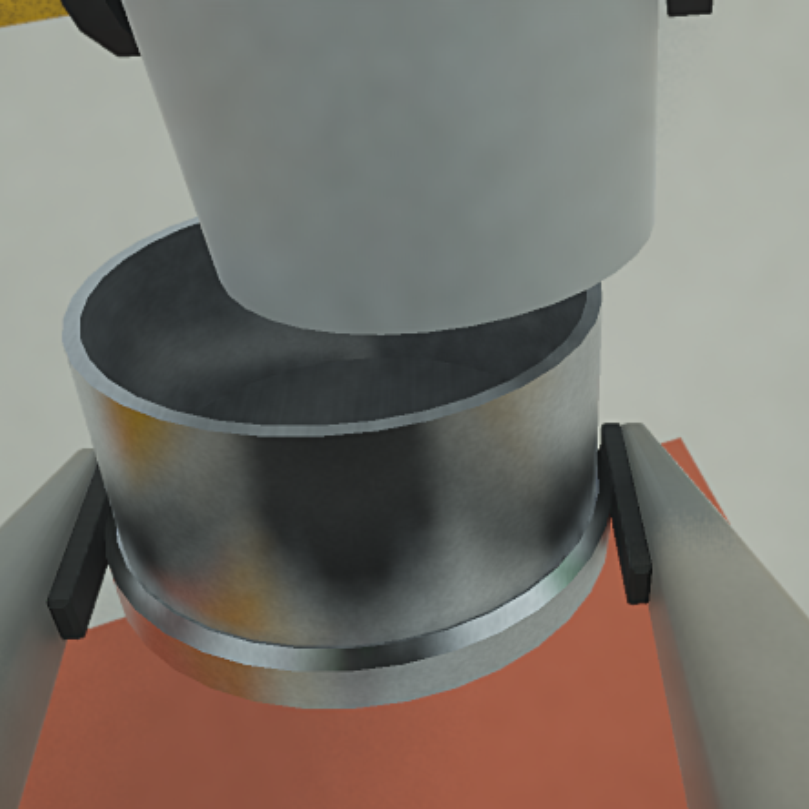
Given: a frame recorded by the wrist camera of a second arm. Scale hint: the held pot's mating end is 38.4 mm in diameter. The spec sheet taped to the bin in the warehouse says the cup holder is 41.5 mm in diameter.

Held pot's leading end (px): (437, 228)
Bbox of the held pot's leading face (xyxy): [219, 152, 654, 334]
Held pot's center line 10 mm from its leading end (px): (420, 116)
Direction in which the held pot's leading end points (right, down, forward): [0.08, 0.82, 0.56]
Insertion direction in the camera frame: [-0.01, 0.82, 0.57]
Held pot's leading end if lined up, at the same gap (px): (338, 262)
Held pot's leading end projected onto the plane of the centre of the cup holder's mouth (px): (439, 252)
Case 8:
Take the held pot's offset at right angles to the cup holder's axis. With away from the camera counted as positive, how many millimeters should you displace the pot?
-6 mm
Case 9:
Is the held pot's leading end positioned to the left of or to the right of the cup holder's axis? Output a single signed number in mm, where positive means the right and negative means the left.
9
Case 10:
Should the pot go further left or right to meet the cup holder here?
left
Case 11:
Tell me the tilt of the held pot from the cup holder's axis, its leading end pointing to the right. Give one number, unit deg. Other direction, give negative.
5
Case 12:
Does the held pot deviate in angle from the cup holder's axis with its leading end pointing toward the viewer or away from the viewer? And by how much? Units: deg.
1° toward
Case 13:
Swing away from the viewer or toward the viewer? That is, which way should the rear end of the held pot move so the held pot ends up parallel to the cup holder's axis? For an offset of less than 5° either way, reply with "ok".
ok
